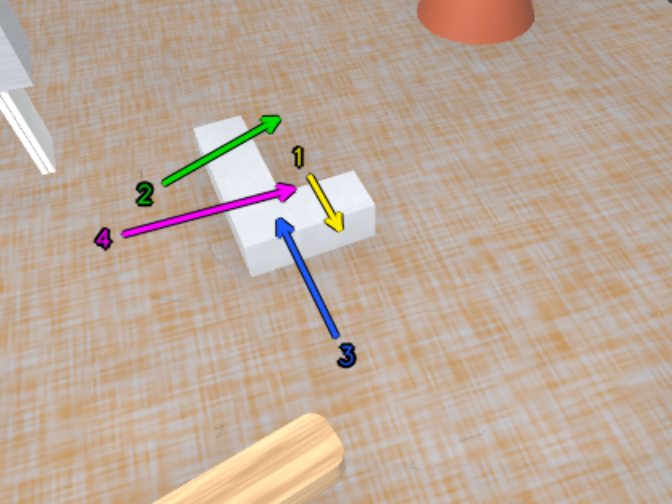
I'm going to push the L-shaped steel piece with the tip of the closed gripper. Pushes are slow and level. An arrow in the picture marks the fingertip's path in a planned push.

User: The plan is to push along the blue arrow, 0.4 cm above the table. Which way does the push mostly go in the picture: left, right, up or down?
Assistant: up

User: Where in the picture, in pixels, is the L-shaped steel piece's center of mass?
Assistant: (269, 197)

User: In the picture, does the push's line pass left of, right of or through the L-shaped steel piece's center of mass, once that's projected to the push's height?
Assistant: Through it

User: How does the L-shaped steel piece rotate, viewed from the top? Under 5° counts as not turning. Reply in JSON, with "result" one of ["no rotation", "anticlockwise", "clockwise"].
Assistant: {"result": "no rotation"}
